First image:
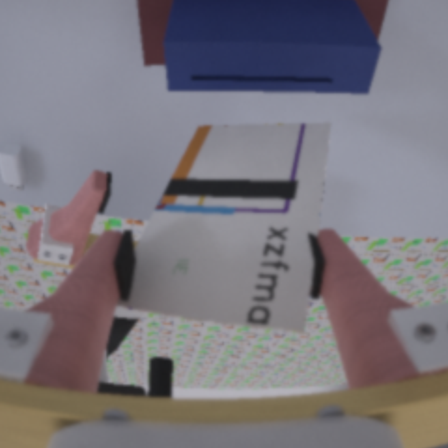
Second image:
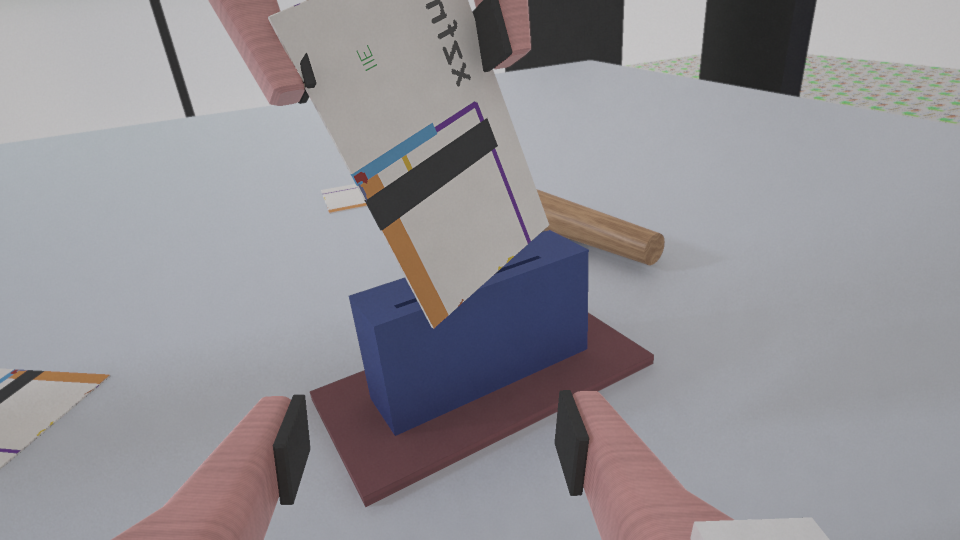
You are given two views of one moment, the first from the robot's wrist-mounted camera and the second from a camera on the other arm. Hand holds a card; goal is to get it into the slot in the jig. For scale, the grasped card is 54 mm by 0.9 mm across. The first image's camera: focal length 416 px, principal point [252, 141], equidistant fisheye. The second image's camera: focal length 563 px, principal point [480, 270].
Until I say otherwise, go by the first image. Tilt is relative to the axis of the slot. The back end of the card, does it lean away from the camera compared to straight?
No
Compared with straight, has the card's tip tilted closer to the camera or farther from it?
Farther from the camera.
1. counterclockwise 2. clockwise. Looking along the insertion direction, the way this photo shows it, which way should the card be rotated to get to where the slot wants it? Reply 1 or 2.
2
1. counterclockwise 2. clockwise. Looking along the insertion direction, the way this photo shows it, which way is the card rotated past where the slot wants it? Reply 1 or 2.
1
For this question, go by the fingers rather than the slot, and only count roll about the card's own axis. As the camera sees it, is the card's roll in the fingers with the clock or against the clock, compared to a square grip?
against the clock
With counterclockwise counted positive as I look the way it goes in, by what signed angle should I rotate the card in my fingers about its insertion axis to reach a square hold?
-13°
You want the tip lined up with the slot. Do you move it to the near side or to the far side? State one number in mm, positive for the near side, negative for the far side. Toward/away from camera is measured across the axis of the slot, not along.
15
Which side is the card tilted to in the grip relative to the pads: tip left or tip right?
Right
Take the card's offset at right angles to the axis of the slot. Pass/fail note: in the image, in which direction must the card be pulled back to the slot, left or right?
Right
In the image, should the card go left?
No
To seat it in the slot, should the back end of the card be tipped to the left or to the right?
right
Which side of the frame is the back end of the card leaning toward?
Left
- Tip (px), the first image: [262, 124]
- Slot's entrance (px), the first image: [263, 78]
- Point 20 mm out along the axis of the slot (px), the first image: [267, 112]
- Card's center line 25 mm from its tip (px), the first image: [248, 165]
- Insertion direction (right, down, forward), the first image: [-0.06, -0.71, 0.70]
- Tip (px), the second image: [495, 272]
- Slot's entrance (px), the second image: [471, 280]
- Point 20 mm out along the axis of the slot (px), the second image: [466, 224]
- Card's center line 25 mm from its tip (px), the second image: [464, 201]
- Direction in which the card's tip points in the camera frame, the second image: [0.36, 0.81, 0.47]
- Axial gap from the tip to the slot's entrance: 9 mm
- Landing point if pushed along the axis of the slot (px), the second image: [497, 299]
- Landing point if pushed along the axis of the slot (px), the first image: [260, 109]
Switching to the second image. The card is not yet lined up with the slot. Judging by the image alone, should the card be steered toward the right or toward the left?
Toward the left
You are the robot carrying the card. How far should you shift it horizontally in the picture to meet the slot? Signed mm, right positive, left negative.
-8 mm
